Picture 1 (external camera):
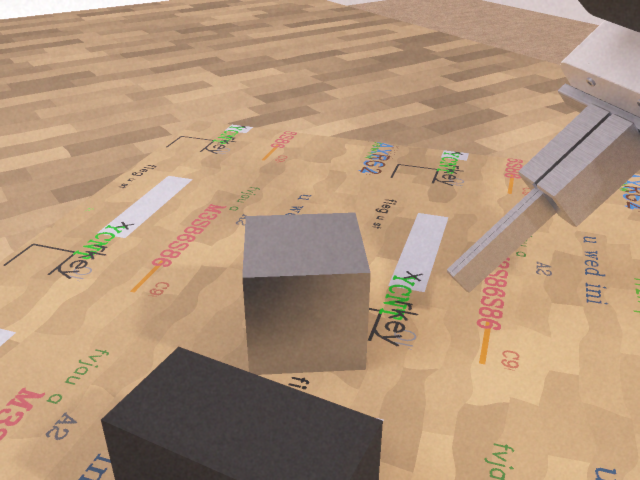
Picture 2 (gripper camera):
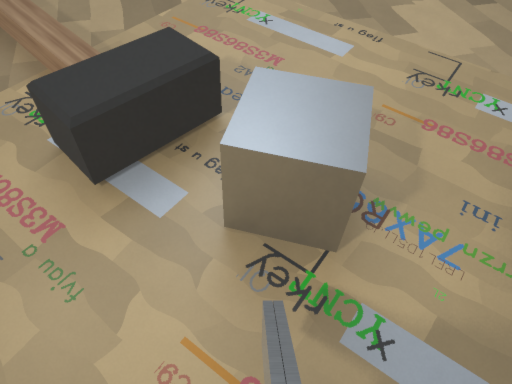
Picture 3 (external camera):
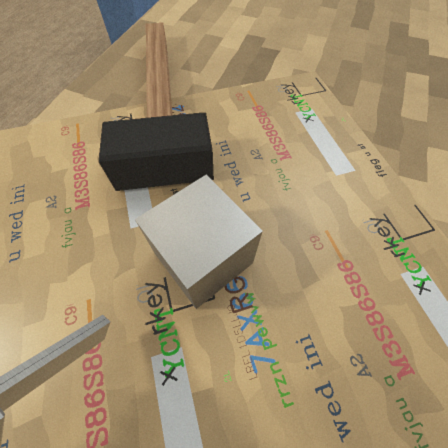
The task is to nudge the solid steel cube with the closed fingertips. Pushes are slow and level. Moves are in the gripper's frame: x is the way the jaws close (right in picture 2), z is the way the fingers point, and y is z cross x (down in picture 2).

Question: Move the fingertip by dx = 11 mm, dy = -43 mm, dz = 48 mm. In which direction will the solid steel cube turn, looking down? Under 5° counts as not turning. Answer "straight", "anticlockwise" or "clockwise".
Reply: straight

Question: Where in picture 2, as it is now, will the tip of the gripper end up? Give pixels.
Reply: (292, 180)

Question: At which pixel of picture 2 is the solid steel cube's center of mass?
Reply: (295, 159)

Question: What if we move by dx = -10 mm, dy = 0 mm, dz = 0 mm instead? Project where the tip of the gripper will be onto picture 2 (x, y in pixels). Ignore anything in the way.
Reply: (242, 321)
